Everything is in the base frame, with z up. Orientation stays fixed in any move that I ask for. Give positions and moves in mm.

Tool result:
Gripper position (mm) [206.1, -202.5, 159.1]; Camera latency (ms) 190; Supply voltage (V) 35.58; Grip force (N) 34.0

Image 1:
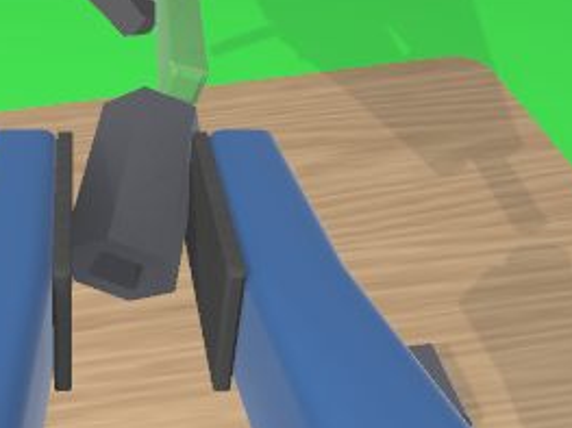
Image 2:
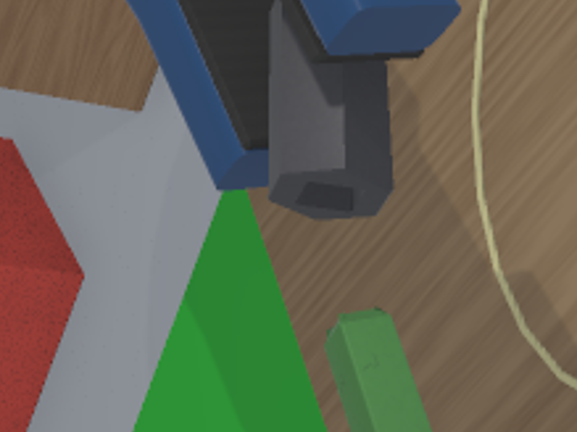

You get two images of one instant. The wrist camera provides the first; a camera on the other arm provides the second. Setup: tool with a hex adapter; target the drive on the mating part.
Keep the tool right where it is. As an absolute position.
[206.1, -202.5, 159.1]
